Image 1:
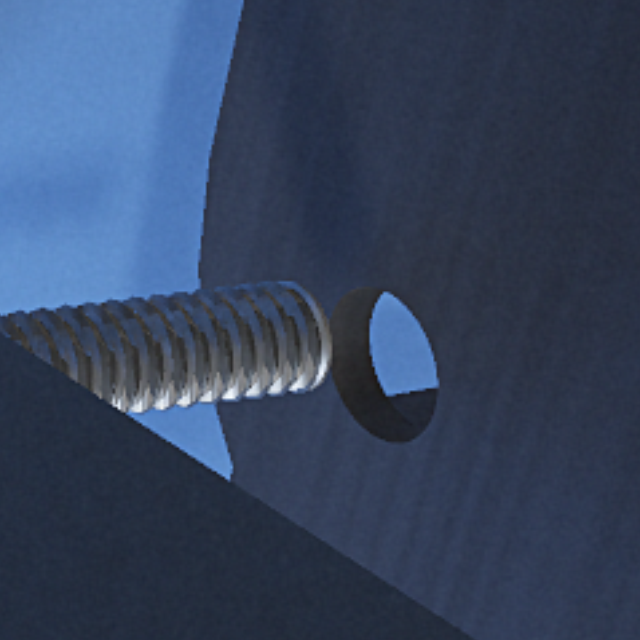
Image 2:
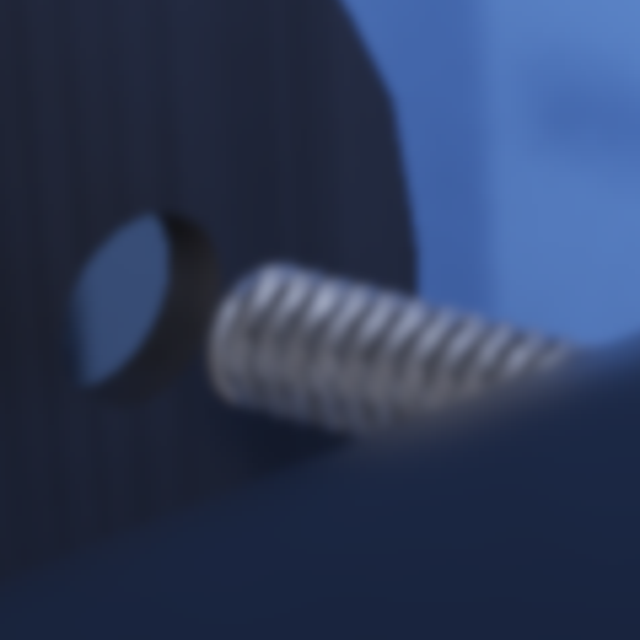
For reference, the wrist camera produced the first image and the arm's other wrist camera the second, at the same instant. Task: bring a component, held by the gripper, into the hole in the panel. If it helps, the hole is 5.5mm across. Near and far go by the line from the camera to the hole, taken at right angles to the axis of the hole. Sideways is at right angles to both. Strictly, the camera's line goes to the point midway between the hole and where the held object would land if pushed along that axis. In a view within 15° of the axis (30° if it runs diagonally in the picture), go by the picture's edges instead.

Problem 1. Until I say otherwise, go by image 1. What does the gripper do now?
Tilt the component's back end 3° to the near side, pivoting on its leading end. Shift the component 1.5 mm toward the bottom of the picture and 0.7 mm to the near side. Then guide it straight in.
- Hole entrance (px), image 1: [380, 364]
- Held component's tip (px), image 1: [300, 334]
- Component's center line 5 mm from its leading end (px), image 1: [177, 349]
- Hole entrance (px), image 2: [144, 311]
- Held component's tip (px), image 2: [255, 332]
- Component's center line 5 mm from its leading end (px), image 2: [407, 372]
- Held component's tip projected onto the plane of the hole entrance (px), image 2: [187, 310]
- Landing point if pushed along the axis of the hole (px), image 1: [356, 325]
